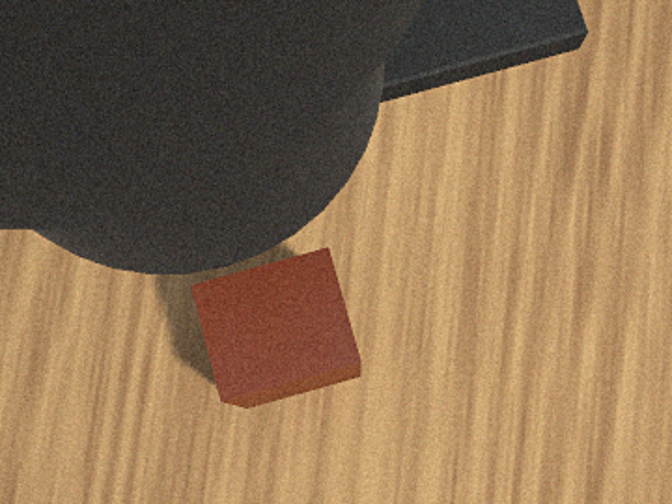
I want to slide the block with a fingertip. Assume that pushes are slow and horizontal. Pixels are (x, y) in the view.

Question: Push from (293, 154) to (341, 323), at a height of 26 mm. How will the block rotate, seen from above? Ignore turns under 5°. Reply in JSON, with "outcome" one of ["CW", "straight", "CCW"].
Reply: {"outcome": "CW"}
